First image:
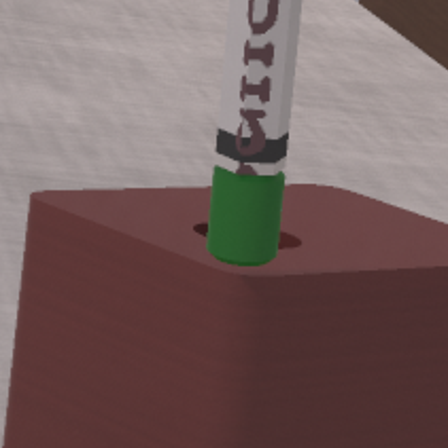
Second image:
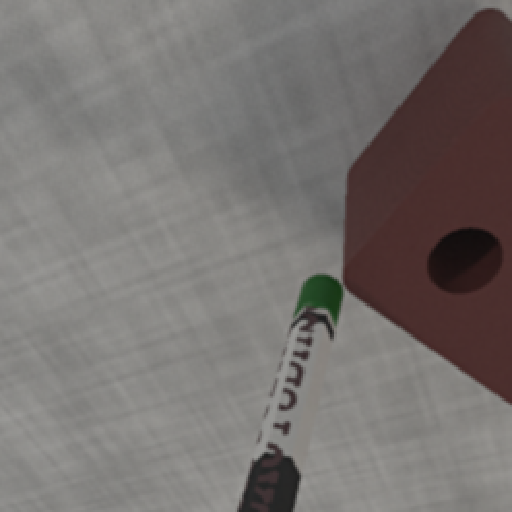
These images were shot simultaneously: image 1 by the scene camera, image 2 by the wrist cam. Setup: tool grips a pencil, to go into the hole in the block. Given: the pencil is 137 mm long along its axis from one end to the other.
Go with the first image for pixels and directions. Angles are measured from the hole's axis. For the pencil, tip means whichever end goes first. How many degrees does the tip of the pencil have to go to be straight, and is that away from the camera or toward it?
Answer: 6°, toward the camera
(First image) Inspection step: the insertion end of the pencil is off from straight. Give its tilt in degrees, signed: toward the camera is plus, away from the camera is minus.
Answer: -6°
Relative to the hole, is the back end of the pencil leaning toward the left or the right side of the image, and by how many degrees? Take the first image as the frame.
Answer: Toward the left side, 2 degrees
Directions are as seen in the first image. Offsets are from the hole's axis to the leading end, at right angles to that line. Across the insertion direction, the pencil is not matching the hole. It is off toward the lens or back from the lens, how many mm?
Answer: Toward the lens, 33.2 mm.
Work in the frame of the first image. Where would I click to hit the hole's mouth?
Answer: (247, 235)
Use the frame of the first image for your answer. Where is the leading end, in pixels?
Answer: (241, 257)
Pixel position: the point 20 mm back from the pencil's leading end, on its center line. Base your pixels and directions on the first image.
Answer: (254, 123)
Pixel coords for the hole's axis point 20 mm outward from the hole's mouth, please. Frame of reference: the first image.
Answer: (264, 108)
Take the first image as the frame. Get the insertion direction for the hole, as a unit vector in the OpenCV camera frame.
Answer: [-0.15, 0.94, 0.29]
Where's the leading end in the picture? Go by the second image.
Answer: (323, 290)
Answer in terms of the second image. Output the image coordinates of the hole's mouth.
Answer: (464, 262)
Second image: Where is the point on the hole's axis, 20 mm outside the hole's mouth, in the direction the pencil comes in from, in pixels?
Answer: (471, 313)
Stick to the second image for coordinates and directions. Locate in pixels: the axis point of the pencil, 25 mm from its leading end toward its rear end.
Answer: (306, 354)
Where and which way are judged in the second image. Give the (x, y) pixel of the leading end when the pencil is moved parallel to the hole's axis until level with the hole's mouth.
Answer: (323, 281)
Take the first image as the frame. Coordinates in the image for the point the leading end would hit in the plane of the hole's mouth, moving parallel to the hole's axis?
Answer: (238, 280)
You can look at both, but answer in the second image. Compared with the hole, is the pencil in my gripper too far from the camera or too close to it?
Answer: It's too far from the camera.
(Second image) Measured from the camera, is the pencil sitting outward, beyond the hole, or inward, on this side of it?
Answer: Outward
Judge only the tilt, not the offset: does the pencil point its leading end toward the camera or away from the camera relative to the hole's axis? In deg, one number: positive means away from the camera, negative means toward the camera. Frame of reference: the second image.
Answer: 2
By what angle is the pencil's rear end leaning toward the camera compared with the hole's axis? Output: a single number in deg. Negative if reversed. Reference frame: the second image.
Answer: 2
